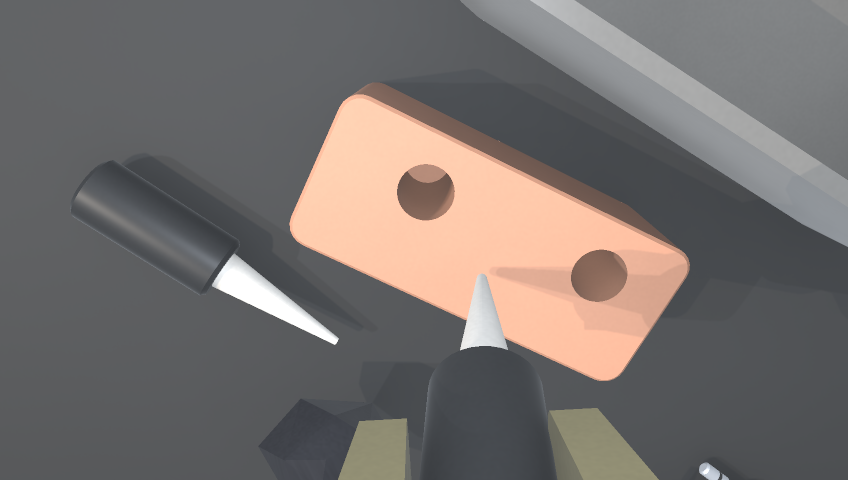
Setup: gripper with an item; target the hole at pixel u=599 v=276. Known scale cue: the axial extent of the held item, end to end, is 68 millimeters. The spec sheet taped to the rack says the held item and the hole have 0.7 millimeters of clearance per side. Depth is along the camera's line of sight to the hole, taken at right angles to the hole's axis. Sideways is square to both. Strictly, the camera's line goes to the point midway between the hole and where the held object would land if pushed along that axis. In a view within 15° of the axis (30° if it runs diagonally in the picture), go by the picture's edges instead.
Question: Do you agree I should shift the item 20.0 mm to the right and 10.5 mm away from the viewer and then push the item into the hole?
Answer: No. Swing the item's back end 6° to the right and 5° toward the viewer, pivoting on its leading end. Then make that move, and guide it straight in.

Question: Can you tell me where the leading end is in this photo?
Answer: (481, 278)

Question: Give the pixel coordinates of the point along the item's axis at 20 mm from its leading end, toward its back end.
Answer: (483, 338)

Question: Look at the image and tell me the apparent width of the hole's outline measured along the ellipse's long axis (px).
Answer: 57

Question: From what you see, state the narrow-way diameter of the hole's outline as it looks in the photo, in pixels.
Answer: 51

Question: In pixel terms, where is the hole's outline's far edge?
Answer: (609, 299)

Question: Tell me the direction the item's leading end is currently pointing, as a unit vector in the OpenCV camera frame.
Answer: [0.08, -0.42, 0.90]

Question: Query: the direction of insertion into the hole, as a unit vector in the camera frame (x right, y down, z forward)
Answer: [0.03, -0.30, 0.95]

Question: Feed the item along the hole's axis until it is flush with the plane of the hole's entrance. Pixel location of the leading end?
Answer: (480, 271)

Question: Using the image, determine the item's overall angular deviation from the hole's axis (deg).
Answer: 8

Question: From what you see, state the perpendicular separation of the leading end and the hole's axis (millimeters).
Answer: 22.6
